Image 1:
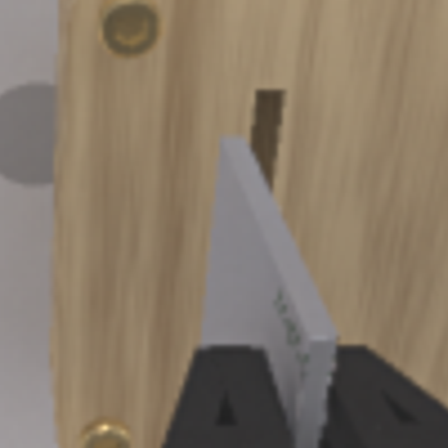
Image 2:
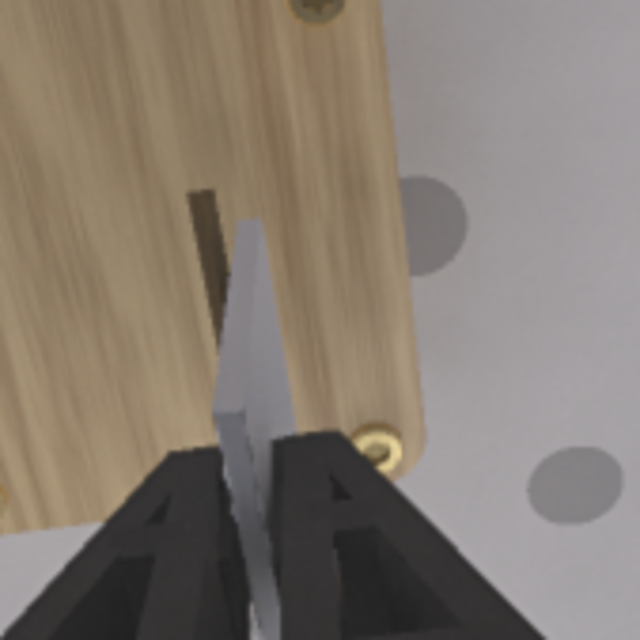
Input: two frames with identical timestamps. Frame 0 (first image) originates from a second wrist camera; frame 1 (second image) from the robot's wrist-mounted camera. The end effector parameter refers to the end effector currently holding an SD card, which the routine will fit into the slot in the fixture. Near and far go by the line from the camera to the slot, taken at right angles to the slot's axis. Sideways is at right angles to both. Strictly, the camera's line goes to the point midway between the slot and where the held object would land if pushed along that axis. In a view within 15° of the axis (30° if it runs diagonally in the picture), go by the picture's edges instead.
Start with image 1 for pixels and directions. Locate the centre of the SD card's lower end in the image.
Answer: (219, 254)
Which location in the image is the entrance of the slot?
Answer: (256, 207)
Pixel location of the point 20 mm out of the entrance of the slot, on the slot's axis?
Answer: (295, 321)
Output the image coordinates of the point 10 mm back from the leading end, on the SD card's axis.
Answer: (241, 312)
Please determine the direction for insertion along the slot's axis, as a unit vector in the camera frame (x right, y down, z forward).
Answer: [-0.02, -0.58, 0.81]
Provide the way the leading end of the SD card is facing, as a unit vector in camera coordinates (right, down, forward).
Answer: [-0.06, -0.56, 0.82]
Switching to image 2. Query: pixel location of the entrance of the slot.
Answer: (222, 305)
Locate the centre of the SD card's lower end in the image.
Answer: (270, 335)
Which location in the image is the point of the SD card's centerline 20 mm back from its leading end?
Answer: (262, 456)
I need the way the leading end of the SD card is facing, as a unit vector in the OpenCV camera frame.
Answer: [0.04, -0.50, 0.86]
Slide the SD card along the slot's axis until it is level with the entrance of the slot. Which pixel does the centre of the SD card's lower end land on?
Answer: (269, 296)
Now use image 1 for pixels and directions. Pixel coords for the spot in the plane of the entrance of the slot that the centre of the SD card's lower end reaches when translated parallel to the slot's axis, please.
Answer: (206, 208)
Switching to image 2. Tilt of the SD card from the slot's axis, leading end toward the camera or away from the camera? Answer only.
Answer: Toward
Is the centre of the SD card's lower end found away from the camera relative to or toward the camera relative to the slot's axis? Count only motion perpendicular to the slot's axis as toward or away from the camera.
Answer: Toward
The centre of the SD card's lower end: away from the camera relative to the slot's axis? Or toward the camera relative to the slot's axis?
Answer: Toward
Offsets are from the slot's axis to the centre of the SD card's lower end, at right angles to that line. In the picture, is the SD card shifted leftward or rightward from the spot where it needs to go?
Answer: It's shifted rightward.
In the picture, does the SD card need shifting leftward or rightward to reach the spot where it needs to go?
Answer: It needs shifting leftward.
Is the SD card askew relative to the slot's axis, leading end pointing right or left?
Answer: Right
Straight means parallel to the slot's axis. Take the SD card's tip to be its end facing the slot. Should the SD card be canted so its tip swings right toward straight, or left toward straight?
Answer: Left
